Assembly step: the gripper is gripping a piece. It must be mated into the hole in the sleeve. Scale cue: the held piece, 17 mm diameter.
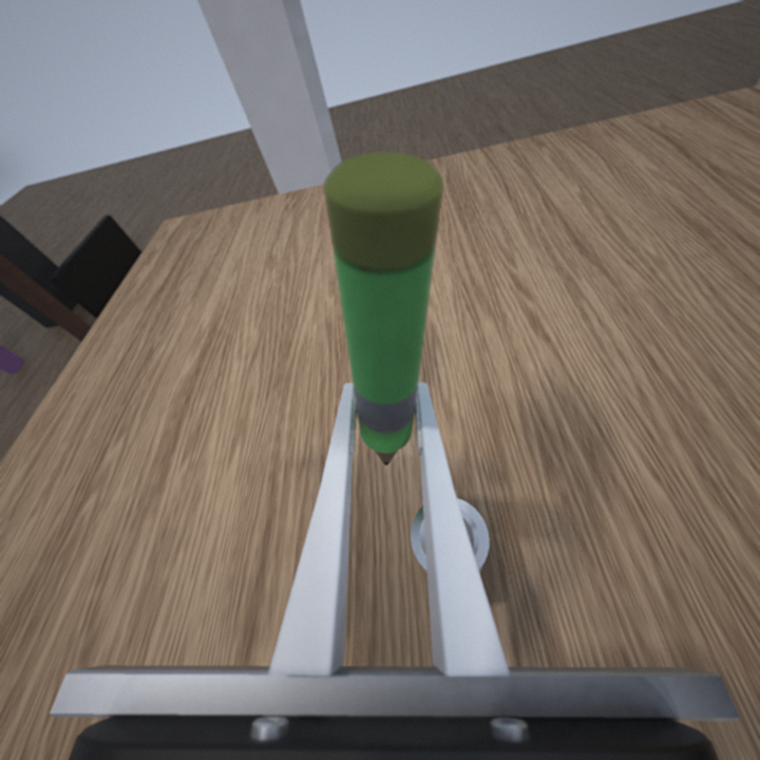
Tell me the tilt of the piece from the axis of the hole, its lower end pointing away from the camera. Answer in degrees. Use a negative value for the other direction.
3
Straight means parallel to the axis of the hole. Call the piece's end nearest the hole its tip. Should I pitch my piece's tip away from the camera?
No.
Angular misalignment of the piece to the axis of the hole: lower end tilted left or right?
Left
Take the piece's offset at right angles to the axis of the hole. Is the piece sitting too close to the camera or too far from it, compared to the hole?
Too far
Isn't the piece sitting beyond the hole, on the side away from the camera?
Yes
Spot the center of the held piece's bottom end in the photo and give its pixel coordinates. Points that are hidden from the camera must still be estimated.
(386, 463)
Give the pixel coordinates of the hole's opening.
(448, 535)
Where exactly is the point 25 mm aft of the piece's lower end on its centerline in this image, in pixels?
(386, 434)
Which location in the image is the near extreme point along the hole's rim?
(458, 561)
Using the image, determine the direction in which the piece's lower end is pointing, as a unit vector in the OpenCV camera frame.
[0.02, 0.59, 0.81]
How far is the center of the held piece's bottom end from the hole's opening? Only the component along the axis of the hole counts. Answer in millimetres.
Hard to tell when looking along the axis: probably 0 to 12 mm. A side view would help.
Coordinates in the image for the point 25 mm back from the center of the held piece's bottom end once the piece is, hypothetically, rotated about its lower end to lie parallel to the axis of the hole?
(373, 435)
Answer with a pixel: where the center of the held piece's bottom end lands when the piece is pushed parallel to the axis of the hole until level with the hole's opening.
(390, 471)
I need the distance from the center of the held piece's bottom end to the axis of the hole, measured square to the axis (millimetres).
32.9 mm
